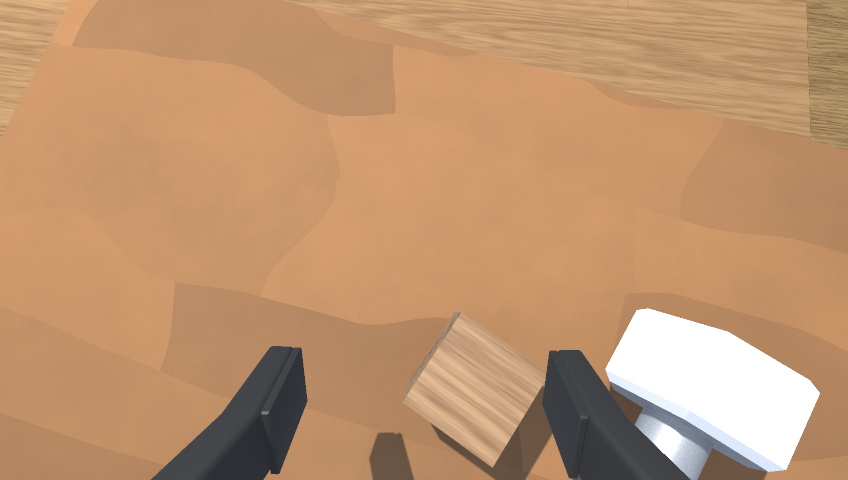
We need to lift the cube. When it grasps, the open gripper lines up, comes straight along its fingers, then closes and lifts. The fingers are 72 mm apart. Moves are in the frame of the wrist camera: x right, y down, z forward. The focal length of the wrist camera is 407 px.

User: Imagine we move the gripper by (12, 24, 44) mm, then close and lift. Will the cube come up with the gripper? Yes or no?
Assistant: Yes
